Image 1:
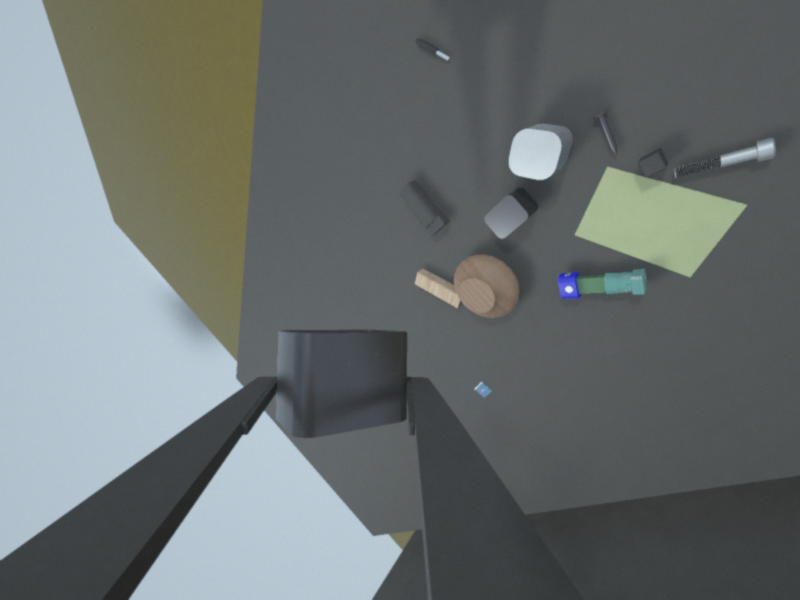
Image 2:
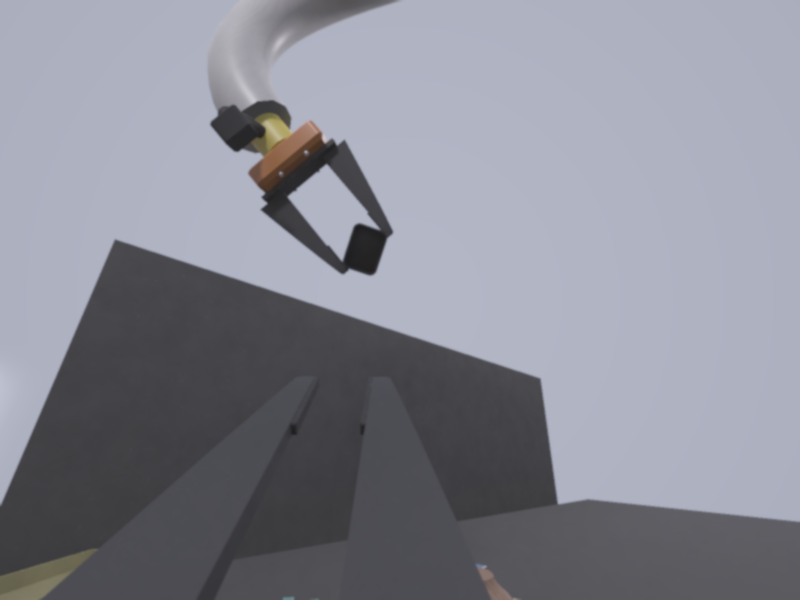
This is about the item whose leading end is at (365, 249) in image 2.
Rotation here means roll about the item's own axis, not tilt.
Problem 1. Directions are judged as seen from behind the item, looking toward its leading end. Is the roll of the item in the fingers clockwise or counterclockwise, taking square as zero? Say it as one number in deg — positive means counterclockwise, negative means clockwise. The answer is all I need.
-32
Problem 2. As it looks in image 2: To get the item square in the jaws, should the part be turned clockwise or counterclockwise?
clockwise
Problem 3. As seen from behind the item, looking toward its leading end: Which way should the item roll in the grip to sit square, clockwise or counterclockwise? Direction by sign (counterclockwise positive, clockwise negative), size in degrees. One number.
32
